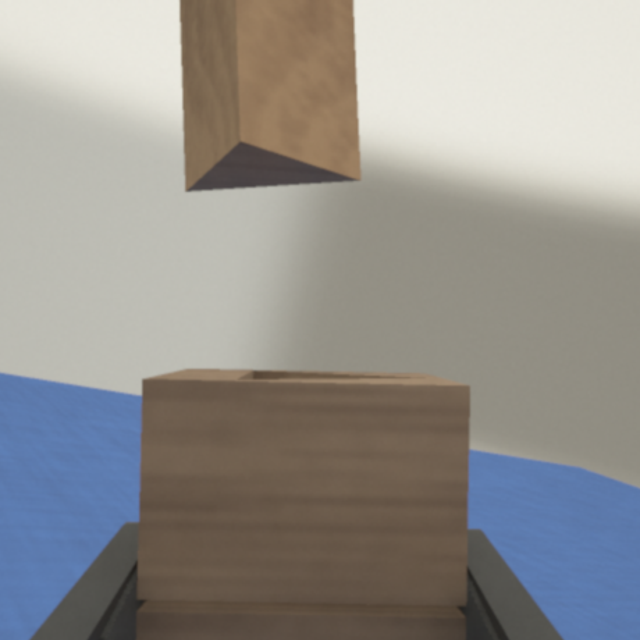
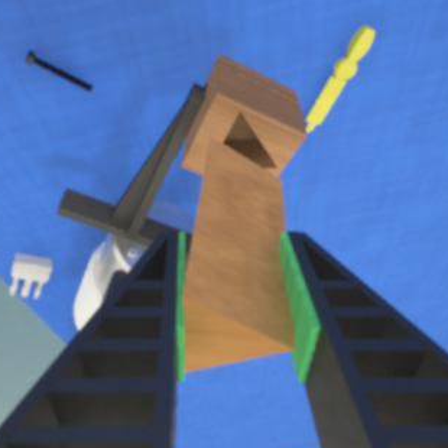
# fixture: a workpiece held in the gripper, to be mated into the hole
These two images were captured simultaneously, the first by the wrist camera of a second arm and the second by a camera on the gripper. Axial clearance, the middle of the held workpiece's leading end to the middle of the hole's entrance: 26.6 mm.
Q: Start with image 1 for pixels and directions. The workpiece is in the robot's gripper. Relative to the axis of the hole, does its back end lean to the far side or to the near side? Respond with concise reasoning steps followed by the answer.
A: Tip at (263, 173)
20 mm back along its center line: (257, 26)
If it were straight, that would be at (266, 24)
The difference has a component of 1.9 px to the far side
At about 3.2 px/mm, that's 1.9 / 3.2 = 0.6 mm
Its back end leans asin(0.6 / 20) = 2° that way, so its tip points to the near side
Answer: far side
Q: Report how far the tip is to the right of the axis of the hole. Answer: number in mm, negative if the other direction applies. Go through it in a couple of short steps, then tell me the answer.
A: Tip at (263, 173), hole at (306, 375)
Gap along the axis ≈ 26.6 mm
Pushed straight in, it lands at (258, 372)
Its miss has a component of 47.9 px left
Scale that way ≈ 7.74 px/mm
Offset = 47.9 / 7.74 = 6.2 mm
Answer: -6.2
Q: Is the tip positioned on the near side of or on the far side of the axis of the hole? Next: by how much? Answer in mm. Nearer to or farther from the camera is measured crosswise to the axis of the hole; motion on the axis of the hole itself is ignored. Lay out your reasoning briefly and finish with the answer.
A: Image 1: tip at (263, 173), hole at (306, 375)
Image 2: tip at (232, 176), hole at (241, 151)
Let g be the gap along the axis, d the offset away from image 1's camera, and s the offset to the right in image 1
s ≈ -6.2 mm
In image 1 it looks 26.8 mm out along the axis: 1.0 g + 0.05 d = 26.8
In image 2 it looks 7.0 mm out along the axis: 0.52 g - 0.75 d + 0.4 s = 7.0
Solving: g = 26.5 mm, d = 5.7 mm
Answer: 5.7 mm to the far side
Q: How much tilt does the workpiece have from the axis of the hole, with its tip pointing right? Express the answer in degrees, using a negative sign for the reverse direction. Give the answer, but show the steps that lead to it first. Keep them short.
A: Tip at (263, 173)
20 mm back along its center line: (257, 26)
If it were straight, that would be at (266, 24)
The difference has a component of 8.7 px left
At about 7.48 px/mm, that's 8.7 / 7.48 = 1.2 mm
Its back end leans asin(1.2 / 20) = 3° that way, so its tip points right
Answer: 3
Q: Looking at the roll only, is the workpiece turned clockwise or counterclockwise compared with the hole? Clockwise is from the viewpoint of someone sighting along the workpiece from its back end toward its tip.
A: counterclockwise
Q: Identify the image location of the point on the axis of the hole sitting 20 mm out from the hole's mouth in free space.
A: (310, 216)
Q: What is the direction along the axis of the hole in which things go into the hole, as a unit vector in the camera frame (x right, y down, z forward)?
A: [-0.02, 1.00, -0.01]
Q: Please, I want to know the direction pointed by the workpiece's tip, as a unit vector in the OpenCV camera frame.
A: [0.04, 1.00, -0.04]
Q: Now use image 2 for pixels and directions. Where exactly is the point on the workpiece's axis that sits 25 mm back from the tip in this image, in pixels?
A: (228, 228)
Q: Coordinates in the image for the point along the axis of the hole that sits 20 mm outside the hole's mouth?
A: (242, 185)
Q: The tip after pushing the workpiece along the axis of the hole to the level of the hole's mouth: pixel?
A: (232, 132)
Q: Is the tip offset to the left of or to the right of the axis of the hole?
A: left
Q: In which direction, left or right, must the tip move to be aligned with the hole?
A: right
